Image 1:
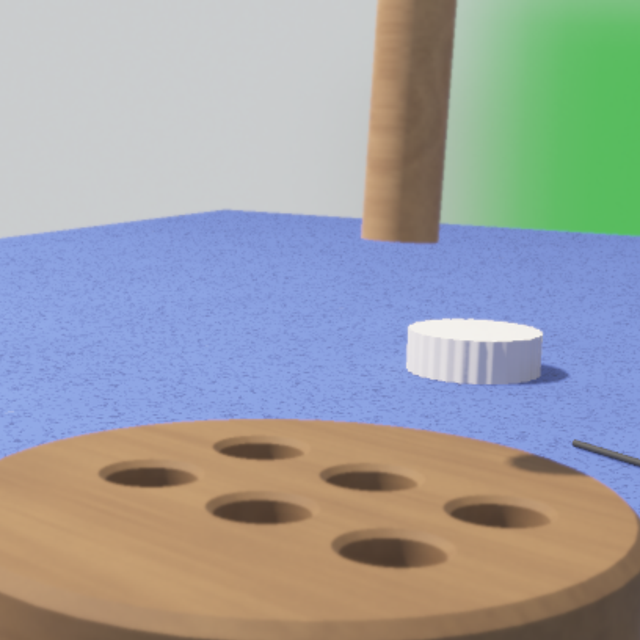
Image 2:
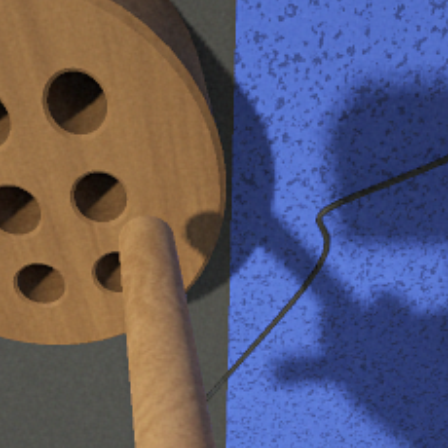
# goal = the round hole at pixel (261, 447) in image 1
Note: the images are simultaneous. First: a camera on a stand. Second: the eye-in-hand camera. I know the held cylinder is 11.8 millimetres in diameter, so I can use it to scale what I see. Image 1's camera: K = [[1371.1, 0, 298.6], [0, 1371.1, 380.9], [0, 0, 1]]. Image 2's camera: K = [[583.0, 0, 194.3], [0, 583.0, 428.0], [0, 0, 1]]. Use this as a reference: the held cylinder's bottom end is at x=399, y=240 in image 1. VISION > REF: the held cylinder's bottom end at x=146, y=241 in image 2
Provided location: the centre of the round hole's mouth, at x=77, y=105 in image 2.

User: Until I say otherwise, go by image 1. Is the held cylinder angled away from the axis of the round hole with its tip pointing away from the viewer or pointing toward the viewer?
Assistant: Toward

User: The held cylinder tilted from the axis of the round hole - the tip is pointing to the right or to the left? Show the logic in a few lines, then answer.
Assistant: Tip at x=399, y=240
30 mm back along its center line: x=414, y=36
If it were straight, that would be at x=408, y=36
The difference has a component of 6.7 px to the right
At about 6.79 px/mm, that's 6.7 / 6.79 = 1.0 mm
Its tail end leans asin(1.0 / 30) = 2° that way, so its tip points to the left
=> Left

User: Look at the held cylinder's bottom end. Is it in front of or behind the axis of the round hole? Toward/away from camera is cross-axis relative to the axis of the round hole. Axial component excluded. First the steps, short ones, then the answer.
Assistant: Image 1: tip at x=399, y=240, round hole at x=261, y=447
Image 2: tip at x=146, y=241, round hole at x=77, y=105
Let g be the gap along the axis, d the offset away from image 1's camera, and s the offset to the right in image 1
s ≈ 20.3 mm
In image 1 it looks 31.8 mm out along the axis: 0.97 g + 0.25 d - 0.01 s = 31.8
In image 2 it looks 21.6 mm out along the axis: 0.35 g - 0.84 d + 0.41 s = 21.6
Solving: g = 33.5 mm, d = -1.9 mm
=> In front
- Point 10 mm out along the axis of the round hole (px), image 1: x=263, y=385
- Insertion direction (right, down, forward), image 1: [-0.03, 0.98, 0.20]
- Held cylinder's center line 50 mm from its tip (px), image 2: x=171, y=414
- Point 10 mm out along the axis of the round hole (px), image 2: x=74, y=123
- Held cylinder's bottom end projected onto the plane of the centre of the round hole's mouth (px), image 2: x=142, y=168
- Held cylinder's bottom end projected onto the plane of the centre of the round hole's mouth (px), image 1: x=390, y=454

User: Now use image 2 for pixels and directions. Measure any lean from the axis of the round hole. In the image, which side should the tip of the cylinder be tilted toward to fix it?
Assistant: Right

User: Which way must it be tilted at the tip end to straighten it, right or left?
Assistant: right
